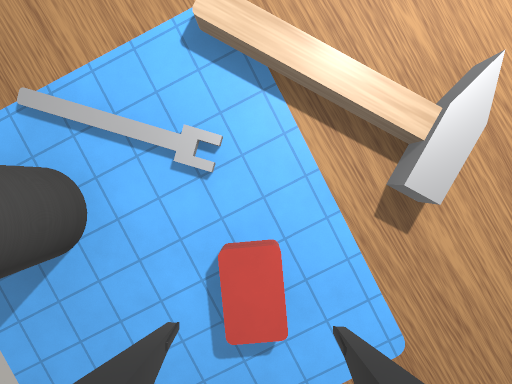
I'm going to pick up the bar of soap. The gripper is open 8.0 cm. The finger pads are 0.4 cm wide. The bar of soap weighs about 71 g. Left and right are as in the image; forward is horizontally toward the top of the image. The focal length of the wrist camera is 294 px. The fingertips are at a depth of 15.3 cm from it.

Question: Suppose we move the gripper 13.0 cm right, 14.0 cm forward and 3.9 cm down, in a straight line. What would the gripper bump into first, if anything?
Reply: Nothing
